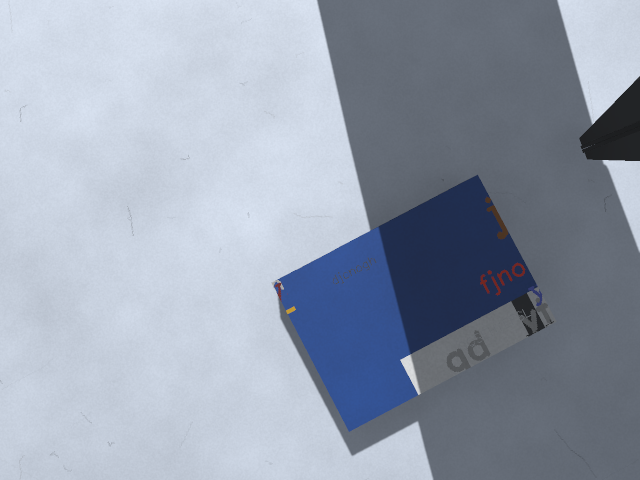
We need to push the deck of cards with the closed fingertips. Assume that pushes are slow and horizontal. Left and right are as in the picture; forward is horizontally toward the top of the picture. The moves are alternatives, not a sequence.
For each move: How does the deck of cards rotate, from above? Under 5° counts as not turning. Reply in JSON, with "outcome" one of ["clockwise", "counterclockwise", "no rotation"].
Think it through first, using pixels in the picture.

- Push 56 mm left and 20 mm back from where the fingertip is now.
Center of mass: [409, 300]
Path: [594, 145] to [445, 197]
Looking along the push, its line passes 32 mm right of the center of mass.
Pushing on the right turns it counterclockwise.
Answer: {"outcome": "counterclockwise"}

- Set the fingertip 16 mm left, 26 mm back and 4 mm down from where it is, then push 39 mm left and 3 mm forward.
Center of mass: [409, 300]
Path: [548, 215] to [446, 208]
Looking along the push, its line passes 36 mm right of the center of mass.
Pushing on the right turns it counterclockwise.
Answer: {"outcome": "counterclockwise"}

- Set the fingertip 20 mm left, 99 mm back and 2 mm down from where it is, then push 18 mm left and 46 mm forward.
Center of mass: [409, 300]
Path: [543, 408] to [494, 287]
Looking along the push, its line passes 32 mm right of the center of mass.
Pushing on the right turns it counterclockwise.
Answer: {"outcome": "counterclockwise"}

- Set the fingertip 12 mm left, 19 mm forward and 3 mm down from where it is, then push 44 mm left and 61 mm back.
Center of mass: [409, 300]
Path: [557, 98] to [443, 256]
Looking along the push, its line passes 1 mm left of the center of mass.
That leaves almost no lever to turn it.
Answer: {"outcome": "no rotation"}
